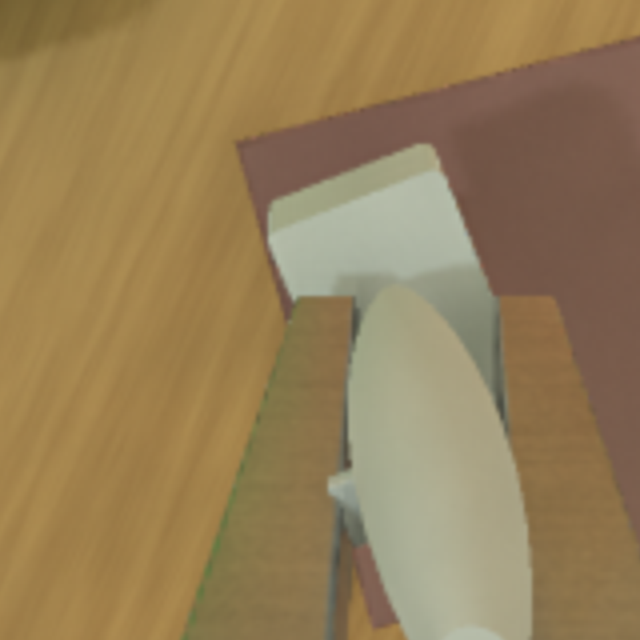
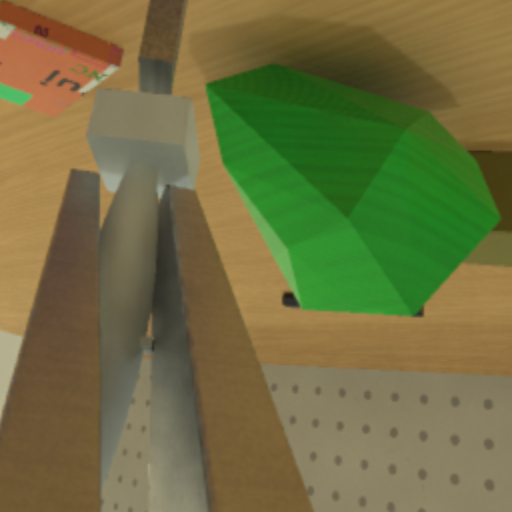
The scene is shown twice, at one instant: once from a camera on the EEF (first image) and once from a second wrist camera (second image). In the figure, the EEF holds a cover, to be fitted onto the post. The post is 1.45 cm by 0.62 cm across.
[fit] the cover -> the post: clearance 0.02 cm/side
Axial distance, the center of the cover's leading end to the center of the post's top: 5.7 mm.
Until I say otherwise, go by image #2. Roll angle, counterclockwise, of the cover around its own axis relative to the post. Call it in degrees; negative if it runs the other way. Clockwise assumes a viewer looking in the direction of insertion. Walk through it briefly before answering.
Across its leading end, its midline runs from (107, 119) to (196, 130)
Matched to the post, that would run from (106, 117) to (196, 132)
So it's rolled about 7° counterclockwise
Answer: 7
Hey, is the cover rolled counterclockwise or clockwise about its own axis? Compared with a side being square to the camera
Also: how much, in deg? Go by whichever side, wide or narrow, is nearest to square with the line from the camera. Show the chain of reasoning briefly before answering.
Across its leading end, its midline runs from (107, 119) to (196, 130)
Square to the camera, that would run from (106, 115) to (196, 134)
So it's rolled about 11° counterclockwise
Answer: Counterclockwise, 11°
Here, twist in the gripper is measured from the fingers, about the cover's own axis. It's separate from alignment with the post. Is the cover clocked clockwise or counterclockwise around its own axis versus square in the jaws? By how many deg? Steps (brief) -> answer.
Across its leading end, its midline runs from (107, 119) to (196, 130)
Square in the fingers, that would run from (107, 112) to (194, 137)
So it's rolled about 21° counterclockwise
Answer: Counterclockwise, 21°
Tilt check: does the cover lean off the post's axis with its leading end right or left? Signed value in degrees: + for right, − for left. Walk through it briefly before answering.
Leading end at (151, 125)
30 mm back along its center line: (120, 278)
If it were straight, that would be at (122, 281)
The difference has a component of 2.0 px left
At about 5.73 px/mm, that's 2.0 / 5.73 = 0.3 mm
Its rear end leans asin(0.3 / 30) = 1° that way, so its leading end points right
Answer: 1
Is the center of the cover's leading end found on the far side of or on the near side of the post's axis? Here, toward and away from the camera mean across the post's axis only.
Far side
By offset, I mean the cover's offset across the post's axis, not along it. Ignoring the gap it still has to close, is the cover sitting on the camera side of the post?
No
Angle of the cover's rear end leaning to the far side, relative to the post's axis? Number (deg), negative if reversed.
-4
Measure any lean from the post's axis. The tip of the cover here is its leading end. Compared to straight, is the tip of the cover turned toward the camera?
No
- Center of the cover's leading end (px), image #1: (394, 284)
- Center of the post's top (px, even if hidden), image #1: (415, 347)
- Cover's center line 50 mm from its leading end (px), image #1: (449, 543)
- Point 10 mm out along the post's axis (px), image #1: (421, 381)
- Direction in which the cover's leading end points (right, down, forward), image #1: [-0.10, -0.24, 0.96]
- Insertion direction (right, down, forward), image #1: [-0.07, -0.18, 0.98]
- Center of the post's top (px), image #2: (155, 77)
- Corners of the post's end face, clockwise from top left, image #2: (138, 56), (172, 62), (171, 96), (139, 91)
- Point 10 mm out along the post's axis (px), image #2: (146, 127)
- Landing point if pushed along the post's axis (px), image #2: (156, 98)
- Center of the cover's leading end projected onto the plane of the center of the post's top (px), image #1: (391, 268)
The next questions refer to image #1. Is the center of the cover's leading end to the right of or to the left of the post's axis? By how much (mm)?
Left, 0.9 mm
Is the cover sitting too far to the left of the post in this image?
Yes
